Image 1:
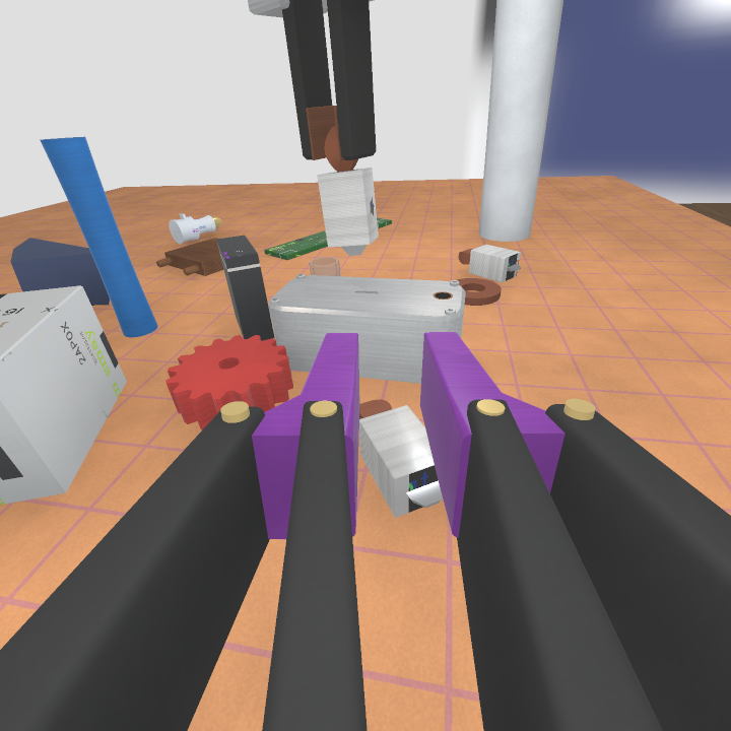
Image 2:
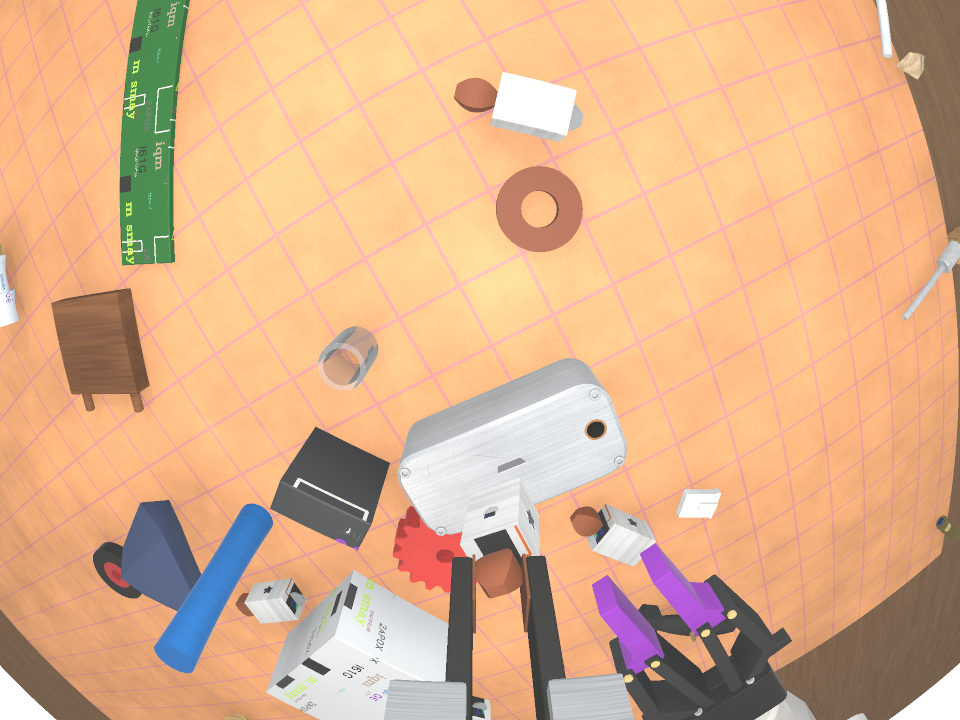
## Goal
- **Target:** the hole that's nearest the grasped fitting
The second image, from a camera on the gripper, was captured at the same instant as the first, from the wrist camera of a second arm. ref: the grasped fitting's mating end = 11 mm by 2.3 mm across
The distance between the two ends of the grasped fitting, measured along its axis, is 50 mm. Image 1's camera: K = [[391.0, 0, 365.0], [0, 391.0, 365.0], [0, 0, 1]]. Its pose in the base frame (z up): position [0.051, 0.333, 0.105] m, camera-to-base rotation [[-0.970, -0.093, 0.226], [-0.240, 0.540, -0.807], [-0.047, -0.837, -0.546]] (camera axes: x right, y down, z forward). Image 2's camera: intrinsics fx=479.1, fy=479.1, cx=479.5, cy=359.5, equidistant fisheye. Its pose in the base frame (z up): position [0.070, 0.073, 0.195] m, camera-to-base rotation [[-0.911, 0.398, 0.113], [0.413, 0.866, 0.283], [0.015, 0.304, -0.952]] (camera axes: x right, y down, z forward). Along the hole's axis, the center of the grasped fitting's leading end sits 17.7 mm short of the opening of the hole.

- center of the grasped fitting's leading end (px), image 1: [355, 255]
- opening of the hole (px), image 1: [366, 291]
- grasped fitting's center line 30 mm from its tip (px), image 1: [346, 181]
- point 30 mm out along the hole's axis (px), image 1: [363, 226]
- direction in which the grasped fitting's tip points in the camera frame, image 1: [0.11, 0.88, 0.47]
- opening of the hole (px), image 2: [510, 465]
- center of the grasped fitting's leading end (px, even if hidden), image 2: [505, 496]
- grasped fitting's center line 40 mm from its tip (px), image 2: [499, 569]
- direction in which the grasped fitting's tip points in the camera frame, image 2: [0.09, -0.27, 0.96]
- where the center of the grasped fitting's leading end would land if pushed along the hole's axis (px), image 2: [502, 471]
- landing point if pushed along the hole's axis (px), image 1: [357, 292]
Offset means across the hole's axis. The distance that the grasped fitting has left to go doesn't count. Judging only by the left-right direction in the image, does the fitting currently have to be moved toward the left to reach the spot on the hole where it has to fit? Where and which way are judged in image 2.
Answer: No
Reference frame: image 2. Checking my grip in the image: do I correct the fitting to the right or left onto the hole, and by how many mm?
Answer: Right, 3.3 mm
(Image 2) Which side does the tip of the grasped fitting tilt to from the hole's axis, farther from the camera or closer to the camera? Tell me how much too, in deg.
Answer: farther, 2.6°
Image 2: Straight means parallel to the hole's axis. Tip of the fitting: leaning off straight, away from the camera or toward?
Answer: Away
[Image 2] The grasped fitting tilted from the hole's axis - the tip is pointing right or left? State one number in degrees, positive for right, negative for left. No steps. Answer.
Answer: +5.8
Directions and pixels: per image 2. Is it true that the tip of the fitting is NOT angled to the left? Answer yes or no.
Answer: yes
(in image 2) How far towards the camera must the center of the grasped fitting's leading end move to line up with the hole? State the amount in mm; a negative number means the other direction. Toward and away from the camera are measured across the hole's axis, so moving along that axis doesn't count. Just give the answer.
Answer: +2.3
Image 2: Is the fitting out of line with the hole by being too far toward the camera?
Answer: No
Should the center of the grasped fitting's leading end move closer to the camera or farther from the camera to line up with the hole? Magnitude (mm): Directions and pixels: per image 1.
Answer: farther, 0.2 mm
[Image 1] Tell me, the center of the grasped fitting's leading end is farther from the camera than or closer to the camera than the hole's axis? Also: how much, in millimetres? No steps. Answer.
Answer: closer, 0.2 mm
